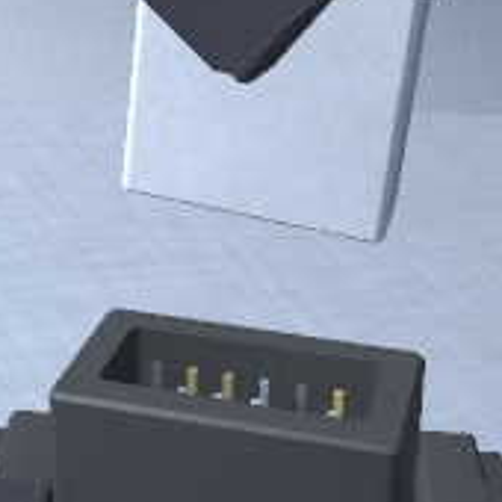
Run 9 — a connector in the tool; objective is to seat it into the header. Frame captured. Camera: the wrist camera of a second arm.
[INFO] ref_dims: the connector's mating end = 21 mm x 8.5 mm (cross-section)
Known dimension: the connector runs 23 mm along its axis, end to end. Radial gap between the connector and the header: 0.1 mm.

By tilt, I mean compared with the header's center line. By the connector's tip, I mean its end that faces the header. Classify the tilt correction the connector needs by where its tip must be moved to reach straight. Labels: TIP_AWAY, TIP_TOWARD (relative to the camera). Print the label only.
TIP_TOWARD
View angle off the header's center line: 59.4°
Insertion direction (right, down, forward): [-0.02, 0.95, 0.30]
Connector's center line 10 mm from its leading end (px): (275, 80)
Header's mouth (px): (242, 371)
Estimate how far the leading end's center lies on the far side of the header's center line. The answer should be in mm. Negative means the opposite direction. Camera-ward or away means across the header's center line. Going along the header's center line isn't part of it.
5.9
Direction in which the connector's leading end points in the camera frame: [-0.11, 0.93, 0.36]
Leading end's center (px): (260, 195)
